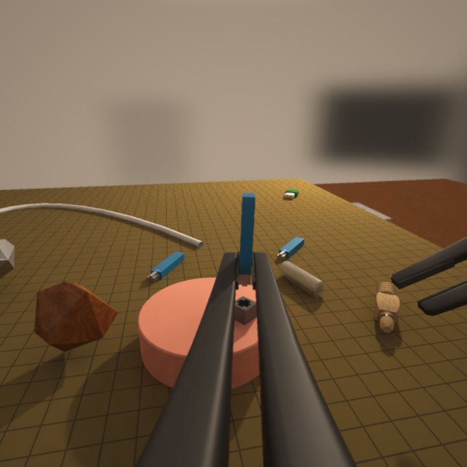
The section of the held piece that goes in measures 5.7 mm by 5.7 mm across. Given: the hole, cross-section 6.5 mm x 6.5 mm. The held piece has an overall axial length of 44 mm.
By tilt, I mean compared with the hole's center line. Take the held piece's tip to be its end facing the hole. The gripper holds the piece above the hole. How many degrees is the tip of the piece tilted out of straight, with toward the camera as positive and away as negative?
+2°
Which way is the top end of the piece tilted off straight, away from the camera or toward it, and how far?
Away from the camera, 2 degrees
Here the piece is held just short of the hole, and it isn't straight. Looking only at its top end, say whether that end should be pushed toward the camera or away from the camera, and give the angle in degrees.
Toward the camera, 2°
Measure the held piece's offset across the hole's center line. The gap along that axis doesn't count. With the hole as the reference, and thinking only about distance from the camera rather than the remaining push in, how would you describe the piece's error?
Further from the camera than the target
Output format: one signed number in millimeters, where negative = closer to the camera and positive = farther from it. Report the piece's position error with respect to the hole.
2.5
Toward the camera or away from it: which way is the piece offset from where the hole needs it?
Away
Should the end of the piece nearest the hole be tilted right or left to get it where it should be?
right
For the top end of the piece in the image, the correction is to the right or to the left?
left
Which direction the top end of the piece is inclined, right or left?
It is inclined to the right.
